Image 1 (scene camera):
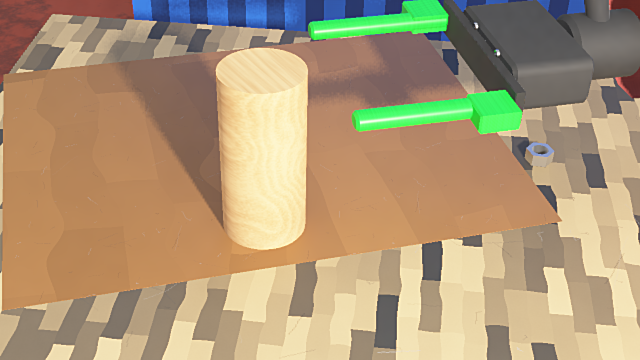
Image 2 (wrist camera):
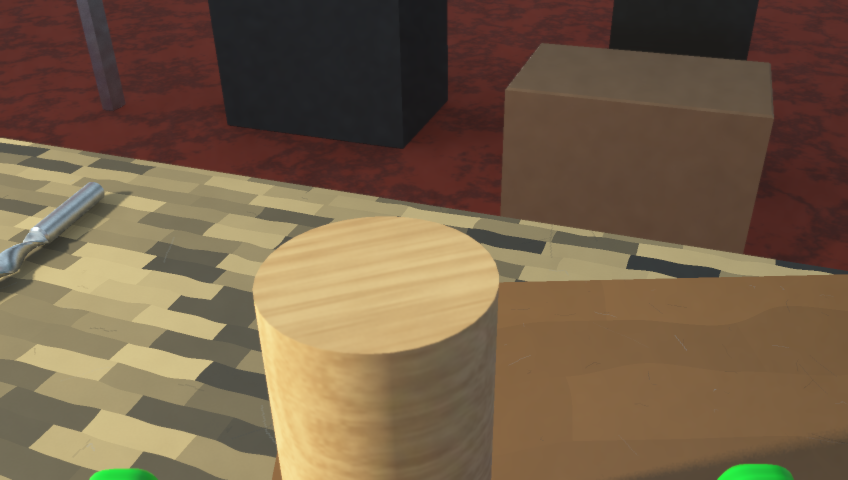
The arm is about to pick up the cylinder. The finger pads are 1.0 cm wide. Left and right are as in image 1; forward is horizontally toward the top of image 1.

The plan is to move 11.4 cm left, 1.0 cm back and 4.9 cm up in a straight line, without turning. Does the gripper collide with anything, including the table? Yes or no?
No
